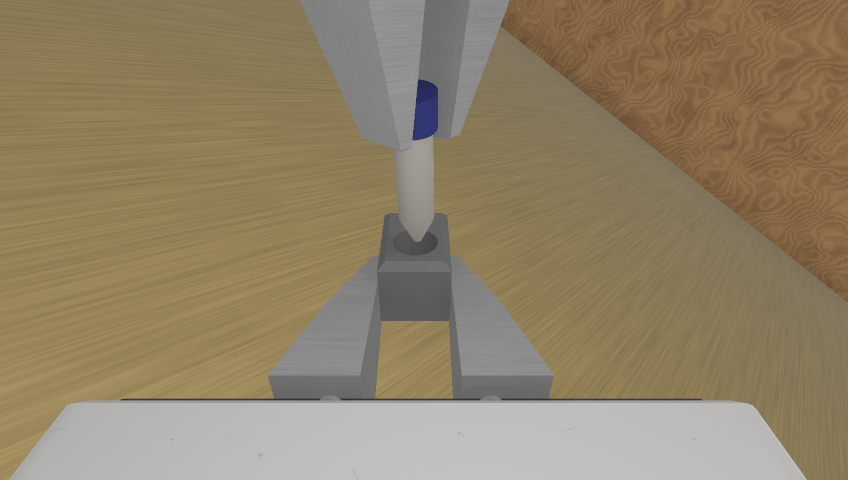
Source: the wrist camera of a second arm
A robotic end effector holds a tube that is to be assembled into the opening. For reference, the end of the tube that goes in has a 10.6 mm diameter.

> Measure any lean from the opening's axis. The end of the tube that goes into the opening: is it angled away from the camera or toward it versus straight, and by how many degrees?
Away from the camera, 8.7°
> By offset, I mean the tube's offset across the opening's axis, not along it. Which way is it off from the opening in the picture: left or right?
Right
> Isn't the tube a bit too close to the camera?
Yes
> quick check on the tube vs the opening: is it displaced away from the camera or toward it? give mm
toward the camera, 0.8 mm
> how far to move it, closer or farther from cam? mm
farther, 0.8 mm
